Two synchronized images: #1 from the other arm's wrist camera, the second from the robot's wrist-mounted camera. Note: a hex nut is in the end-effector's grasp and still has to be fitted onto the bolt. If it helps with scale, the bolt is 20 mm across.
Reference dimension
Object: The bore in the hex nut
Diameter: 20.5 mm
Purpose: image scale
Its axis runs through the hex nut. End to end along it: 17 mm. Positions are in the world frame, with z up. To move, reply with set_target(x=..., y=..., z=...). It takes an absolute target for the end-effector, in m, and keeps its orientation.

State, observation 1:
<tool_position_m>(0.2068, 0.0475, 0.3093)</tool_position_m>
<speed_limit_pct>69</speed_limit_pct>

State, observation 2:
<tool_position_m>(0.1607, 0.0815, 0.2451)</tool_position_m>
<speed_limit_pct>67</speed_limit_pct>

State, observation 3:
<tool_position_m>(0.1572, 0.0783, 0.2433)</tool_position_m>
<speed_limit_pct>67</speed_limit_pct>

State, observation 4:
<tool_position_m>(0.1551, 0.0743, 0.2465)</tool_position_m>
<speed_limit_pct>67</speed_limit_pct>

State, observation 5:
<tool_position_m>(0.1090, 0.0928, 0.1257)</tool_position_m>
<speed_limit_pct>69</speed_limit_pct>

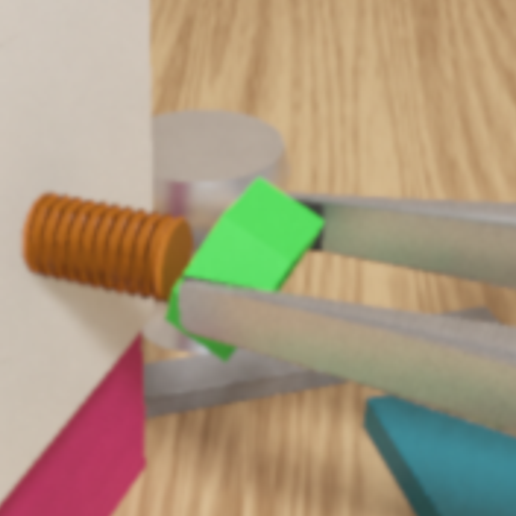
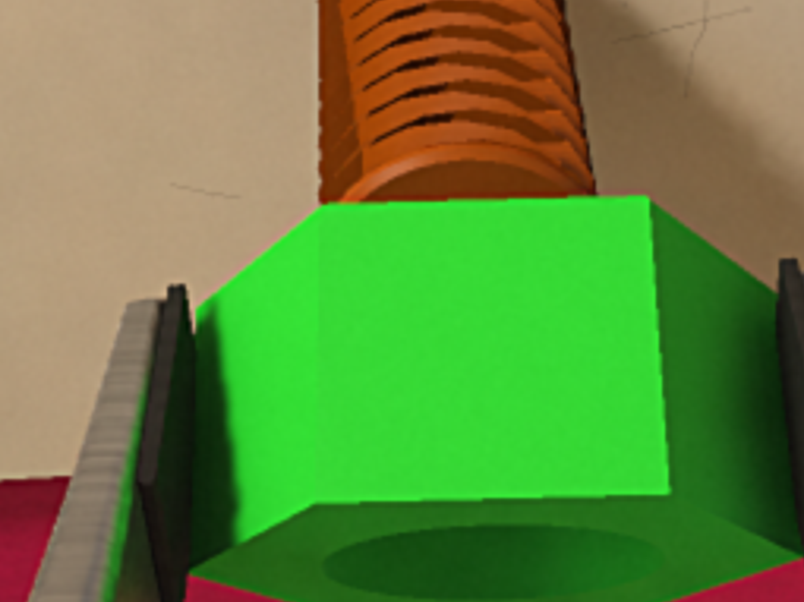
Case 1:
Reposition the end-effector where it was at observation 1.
set_target(x=0.2068, y=0.0475, z=0.3093)
